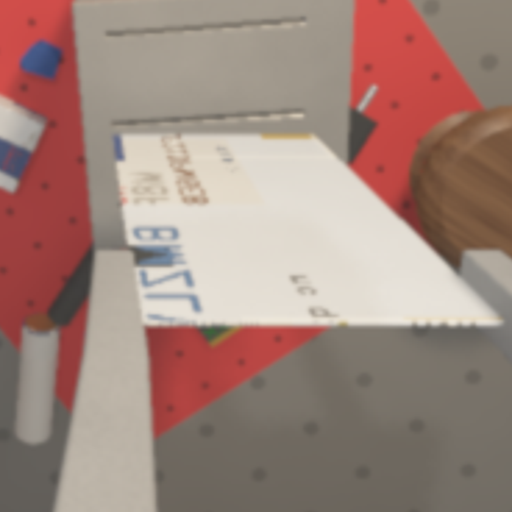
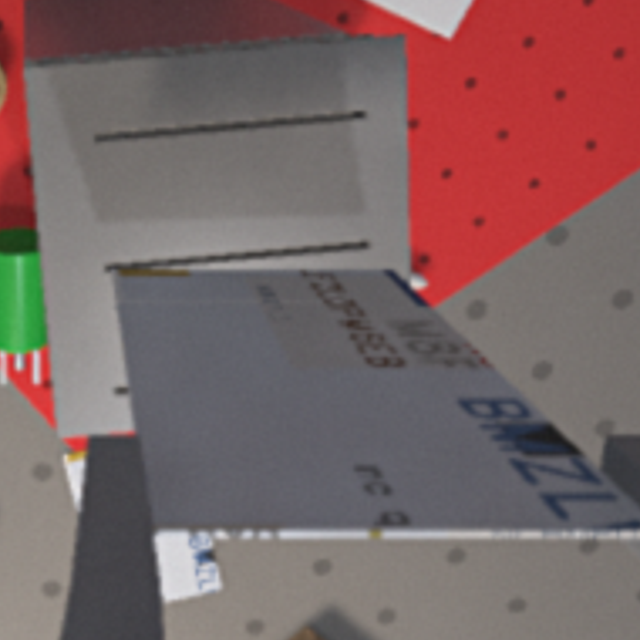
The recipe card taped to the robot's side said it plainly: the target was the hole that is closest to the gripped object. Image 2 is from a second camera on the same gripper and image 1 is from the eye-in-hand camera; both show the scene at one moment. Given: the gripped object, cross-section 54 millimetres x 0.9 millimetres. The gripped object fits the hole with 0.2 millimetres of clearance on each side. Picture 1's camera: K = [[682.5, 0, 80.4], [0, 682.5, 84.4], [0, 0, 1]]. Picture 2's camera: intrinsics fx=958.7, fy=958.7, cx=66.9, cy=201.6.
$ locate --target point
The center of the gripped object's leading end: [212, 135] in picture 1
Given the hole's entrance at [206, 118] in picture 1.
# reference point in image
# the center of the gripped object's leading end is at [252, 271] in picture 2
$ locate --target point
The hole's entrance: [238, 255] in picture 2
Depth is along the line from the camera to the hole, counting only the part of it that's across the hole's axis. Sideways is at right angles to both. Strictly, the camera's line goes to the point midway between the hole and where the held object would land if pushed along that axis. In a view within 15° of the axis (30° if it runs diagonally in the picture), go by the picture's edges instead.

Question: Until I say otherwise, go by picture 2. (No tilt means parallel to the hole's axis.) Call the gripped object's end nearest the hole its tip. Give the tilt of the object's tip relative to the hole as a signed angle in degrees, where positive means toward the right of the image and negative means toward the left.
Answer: +2°
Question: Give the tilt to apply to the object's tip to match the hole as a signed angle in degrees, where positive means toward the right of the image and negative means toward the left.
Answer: -2°
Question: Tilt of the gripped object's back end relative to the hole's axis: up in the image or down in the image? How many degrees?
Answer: 4 degrees down
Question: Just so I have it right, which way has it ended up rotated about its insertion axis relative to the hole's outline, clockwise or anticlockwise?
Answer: Clockwise
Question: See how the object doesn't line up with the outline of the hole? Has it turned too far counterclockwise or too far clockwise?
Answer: clockwise
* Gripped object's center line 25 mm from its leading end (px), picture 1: [232, 170]
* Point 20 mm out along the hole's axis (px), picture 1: [217, 147]
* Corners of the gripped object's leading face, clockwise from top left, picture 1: [117, 134], [307, 134], [307, 137], [117, 137]
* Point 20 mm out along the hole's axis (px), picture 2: [261, 281]
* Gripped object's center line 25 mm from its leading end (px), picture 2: [280, 319]
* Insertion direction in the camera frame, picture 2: [-0.03, -0.18, 0.98]
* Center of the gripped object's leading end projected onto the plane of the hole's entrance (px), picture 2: [238, 256]
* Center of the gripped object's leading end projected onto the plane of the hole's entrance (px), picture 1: [206, 118]
